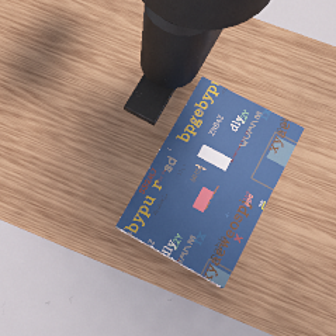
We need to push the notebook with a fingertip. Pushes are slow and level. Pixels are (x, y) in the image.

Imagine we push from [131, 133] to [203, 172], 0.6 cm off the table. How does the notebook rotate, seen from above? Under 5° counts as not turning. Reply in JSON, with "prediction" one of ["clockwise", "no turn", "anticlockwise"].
{"prediction": "no turn"}
